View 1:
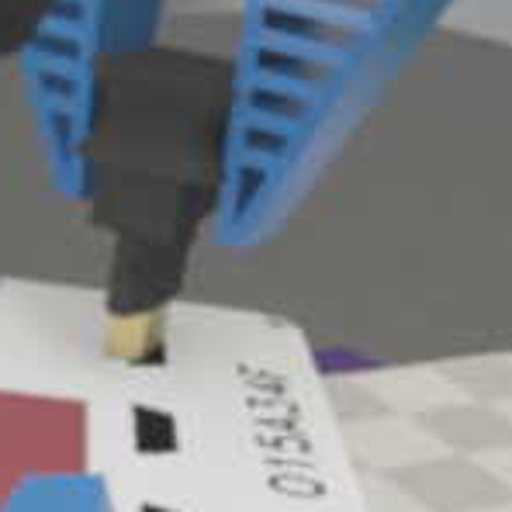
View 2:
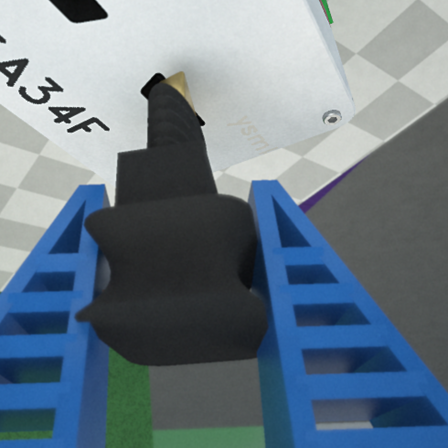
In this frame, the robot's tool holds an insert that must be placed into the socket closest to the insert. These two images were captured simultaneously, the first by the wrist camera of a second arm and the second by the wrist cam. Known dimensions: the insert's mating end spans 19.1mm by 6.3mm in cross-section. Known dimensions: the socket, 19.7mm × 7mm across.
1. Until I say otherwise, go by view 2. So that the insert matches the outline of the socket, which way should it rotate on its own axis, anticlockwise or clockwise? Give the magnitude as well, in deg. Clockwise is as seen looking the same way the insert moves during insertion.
Anticlockwise, 20°
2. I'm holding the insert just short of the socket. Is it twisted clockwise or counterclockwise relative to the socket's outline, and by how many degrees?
Clockwise, 20 degrees.
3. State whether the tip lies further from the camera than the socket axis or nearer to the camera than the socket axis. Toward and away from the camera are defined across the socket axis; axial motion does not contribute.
Nearer
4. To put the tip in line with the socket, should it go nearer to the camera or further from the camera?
Further
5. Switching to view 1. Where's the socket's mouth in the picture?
(146, 348)
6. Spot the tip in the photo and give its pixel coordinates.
(136, 346)
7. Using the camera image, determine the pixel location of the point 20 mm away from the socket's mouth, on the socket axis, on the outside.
(165, 242)
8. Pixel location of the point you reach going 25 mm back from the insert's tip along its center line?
(159, 212)
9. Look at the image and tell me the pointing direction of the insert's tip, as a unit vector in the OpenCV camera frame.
[-0.21, 0.90, 0.37]
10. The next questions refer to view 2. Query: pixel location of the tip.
(178, 102)
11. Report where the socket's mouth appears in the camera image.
(171, 105)
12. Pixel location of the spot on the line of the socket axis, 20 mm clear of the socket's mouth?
(172, 180)
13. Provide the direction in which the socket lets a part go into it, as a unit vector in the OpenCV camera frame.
[-0.03, -0.82, 0.57]
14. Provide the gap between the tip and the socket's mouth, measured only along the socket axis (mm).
0.2 mm
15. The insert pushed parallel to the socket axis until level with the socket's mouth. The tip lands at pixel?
(178, 102)
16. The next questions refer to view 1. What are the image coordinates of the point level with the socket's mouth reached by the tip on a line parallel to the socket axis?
(136, 347)
